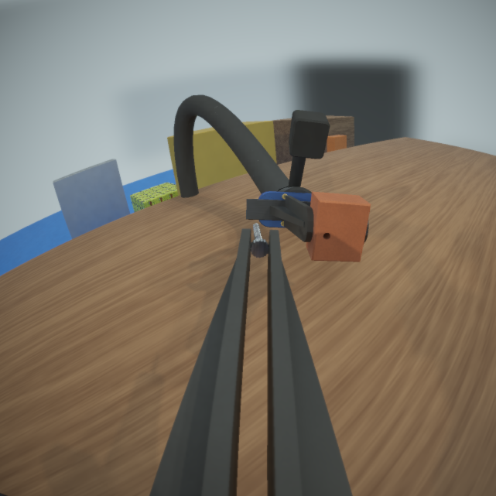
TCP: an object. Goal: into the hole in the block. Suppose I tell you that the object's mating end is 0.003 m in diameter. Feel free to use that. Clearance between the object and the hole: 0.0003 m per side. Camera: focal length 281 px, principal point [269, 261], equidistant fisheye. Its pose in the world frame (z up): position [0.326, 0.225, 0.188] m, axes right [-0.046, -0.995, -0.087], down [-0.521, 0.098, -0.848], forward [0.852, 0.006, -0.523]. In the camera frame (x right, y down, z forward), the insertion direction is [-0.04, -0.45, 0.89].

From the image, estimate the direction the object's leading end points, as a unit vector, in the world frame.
[1.00, 0.06, -0.07]
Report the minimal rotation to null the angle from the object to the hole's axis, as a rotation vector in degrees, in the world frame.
[0, 0, -3]
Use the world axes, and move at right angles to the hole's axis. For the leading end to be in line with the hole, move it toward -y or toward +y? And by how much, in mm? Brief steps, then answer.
Move to the right ≈ 30.5 mm, along [0.02, -0.97, 0.23]
Move away from the viewer ≈ 16.4 mm, along [-0.08, -0.23, -0.97]
y: 30.5 × -0.97 + 16.4 × -0.23 = -33.4 mm
=> -y, 33.4 mm
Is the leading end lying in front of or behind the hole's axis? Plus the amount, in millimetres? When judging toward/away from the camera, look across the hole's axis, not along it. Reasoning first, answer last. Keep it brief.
Leading end at [256, 226], hole at [326, 236]
Gap along the axis ≈ 1.2 mm
Pushed straight in, it lands at [256, 225]
Its miss has a component of 32.1 px toward the viewer
Scale that way ≈ 1.96 px/mm
Offset = 32.1 / 1.96 = 16.4 mm
=> in front, 16.4 mm
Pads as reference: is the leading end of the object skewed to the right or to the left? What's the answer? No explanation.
left
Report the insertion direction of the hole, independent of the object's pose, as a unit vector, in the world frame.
[1.00, 0.00, -0.08]
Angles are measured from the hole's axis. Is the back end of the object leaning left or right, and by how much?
Right, 3°
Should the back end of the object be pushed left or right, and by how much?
Left, 3°
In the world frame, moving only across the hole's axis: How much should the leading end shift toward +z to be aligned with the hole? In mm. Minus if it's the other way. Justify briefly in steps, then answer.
Move to the right ≈ 30.5 mm, along [0.02, -0.97, 0.23]
Move away from the viewer ≈ 16.4 mm, along [-0.08, -0.23, -0.97]
z: 30.5 × 0.23 + 16.4 × -0.97 = -8.9 mm
=> -8.9
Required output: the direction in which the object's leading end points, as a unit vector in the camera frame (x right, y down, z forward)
[-0.10, -0.45, 0.89]
